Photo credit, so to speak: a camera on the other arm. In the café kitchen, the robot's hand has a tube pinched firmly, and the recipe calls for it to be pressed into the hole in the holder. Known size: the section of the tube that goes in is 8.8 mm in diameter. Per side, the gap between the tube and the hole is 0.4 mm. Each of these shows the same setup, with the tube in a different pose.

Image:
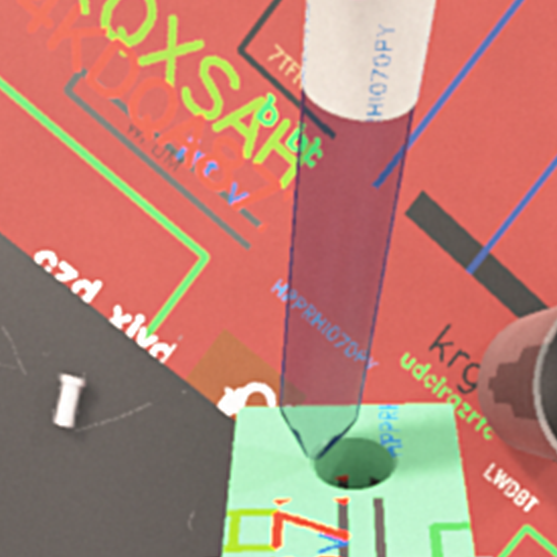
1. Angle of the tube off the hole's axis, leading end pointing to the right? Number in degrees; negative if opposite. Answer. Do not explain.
-7

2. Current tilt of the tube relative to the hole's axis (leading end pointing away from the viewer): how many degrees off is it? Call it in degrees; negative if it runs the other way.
10

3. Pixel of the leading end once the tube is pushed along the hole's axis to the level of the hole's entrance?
[314, 463]

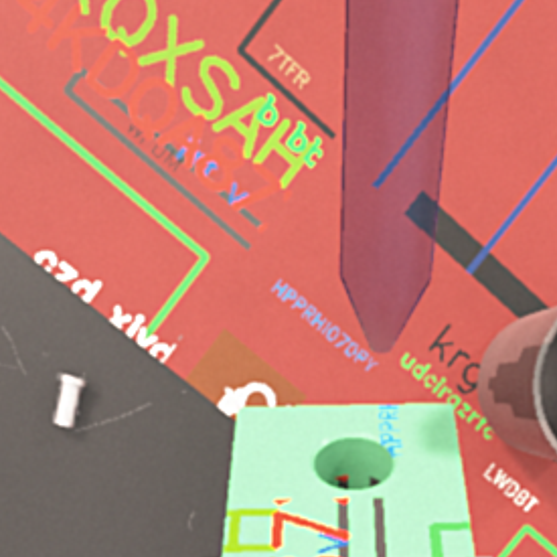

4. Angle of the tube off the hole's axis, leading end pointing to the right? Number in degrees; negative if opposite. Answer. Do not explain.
-2

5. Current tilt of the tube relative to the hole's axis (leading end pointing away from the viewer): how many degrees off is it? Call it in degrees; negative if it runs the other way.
-3

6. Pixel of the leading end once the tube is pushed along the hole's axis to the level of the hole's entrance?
[378, 474]

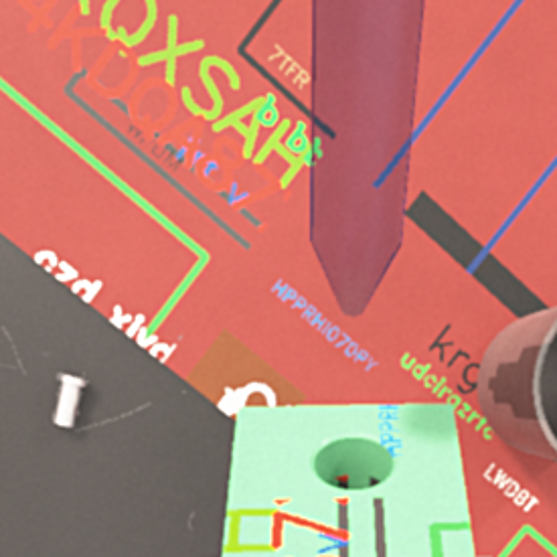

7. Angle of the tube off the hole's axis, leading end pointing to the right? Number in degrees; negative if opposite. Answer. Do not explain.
-3

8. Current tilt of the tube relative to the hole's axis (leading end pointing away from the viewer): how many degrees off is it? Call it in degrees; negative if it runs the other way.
1

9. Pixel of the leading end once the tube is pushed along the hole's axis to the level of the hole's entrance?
[353, 458]

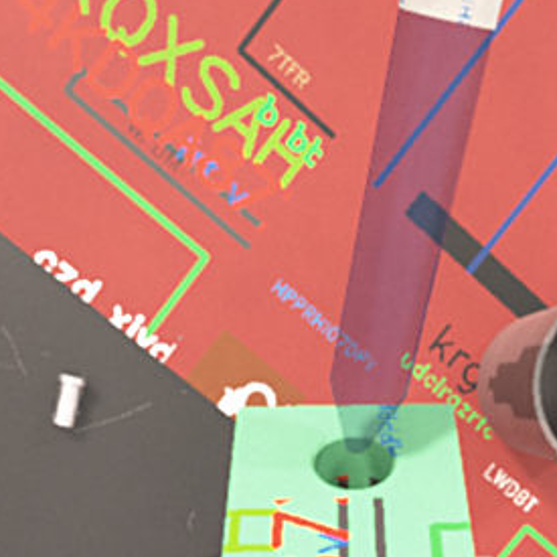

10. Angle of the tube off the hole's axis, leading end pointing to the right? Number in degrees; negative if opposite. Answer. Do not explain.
-11

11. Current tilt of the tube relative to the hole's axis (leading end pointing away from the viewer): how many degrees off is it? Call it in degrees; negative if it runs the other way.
-14

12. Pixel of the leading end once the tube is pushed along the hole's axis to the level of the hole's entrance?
[355, 459]

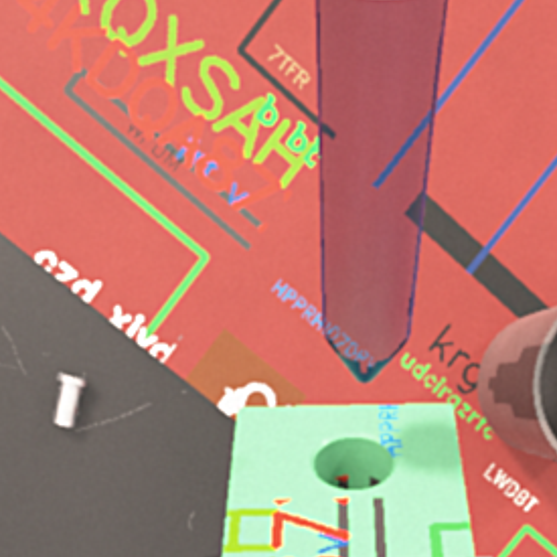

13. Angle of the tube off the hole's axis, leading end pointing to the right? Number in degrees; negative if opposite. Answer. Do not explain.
-1

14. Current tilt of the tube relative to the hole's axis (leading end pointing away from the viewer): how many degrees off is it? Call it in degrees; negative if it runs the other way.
17

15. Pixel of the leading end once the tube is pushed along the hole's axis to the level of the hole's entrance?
[364, 464]

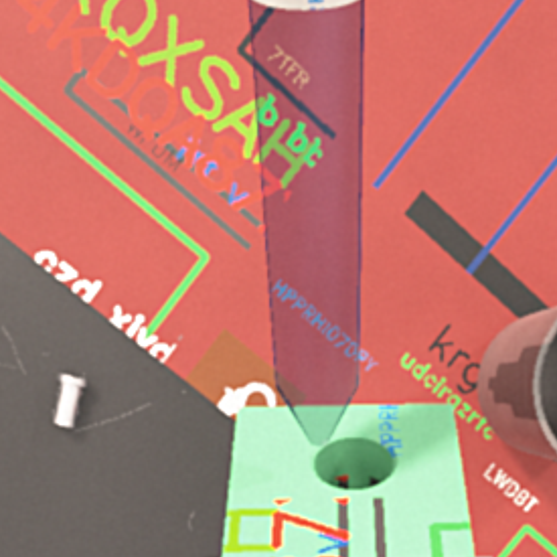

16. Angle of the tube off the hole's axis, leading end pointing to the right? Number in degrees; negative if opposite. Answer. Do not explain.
-1

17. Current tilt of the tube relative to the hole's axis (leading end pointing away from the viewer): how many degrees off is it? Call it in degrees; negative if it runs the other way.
0

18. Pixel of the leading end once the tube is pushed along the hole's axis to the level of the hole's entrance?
[320, 477]

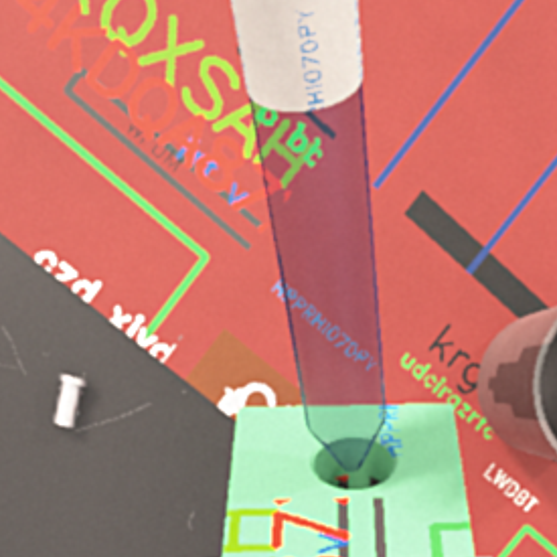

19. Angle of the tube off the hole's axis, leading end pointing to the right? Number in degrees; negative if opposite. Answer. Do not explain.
4

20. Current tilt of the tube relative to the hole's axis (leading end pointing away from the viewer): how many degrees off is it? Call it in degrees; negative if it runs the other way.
7

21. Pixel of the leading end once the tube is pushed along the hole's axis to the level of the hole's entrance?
[351, 472]

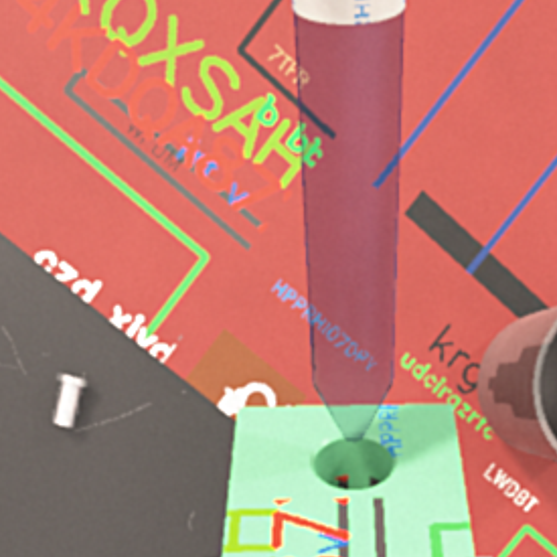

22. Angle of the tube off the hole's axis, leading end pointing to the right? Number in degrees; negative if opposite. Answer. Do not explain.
0

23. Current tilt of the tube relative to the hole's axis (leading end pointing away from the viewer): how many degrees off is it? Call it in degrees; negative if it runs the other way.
0

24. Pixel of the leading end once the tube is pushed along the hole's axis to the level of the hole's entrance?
[353, 460]
